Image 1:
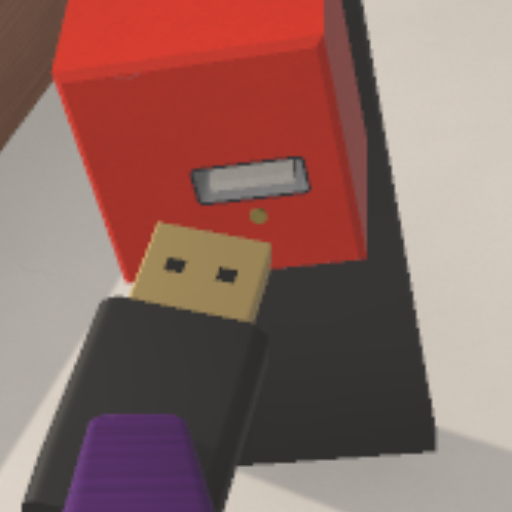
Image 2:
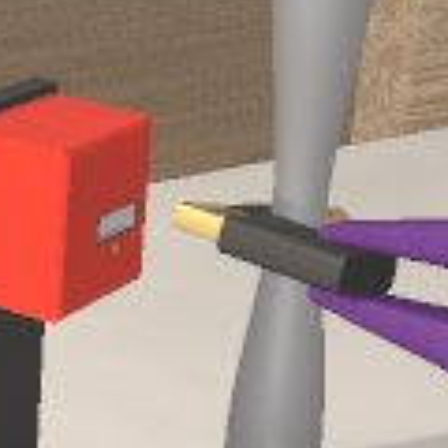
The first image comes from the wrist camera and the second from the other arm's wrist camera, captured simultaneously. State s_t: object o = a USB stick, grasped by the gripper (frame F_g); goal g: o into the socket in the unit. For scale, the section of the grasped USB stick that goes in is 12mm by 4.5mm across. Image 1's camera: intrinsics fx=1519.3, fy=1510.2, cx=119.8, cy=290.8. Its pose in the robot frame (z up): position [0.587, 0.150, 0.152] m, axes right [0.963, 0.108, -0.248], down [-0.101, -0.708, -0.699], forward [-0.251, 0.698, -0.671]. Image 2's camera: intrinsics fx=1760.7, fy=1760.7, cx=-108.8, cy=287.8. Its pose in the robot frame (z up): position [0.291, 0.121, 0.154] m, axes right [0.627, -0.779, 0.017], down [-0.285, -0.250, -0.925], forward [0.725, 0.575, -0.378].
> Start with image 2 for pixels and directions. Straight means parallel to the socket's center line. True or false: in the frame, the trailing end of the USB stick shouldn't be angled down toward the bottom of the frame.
True

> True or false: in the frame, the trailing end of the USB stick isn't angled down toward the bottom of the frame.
False

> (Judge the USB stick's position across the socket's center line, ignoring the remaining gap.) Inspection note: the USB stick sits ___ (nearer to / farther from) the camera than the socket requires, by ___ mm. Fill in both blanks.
Nearer to, 4 mm

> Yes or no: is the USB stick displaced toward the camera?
Yes

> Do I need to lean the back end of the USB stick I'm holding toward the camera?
No.

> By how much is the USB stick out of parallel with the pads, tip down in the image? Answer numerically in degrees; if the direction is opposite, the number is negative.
-4

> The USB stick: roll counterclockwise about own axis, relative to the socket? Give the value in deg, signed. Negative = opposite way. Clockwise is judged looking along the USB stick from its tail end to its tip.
-14

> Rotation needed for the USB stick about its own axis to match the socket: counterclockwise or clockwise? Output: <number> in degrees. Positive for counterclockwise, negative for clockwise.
14
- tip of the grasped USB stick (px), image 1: (214, 246)
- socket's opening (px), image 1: (250, 181)
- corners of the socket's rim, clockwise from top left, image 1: (192, 171), (300, 158), (307, 190), (201, 203)
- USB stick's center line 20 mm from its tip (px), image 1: (162, 392)
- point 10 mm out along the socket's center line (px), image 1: (245, 241)
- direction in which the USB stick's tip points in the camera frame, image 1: [0.28, -0.72, 0.64]
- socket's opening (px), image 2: (117, 222)
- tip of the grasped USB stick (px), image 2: (194, 214)
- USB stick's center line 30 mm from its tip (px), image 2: (332, 262)
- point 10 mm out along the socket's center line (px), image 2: (163, 234)
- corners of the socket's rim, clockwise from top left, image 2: (100, 218), (135, 201), (133, 225), (98, 243)
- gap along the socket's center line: 17 mm
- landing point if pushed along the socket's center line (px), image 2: (114, 193)
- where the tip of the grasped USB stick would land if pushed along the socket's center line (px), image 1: (224, 142)
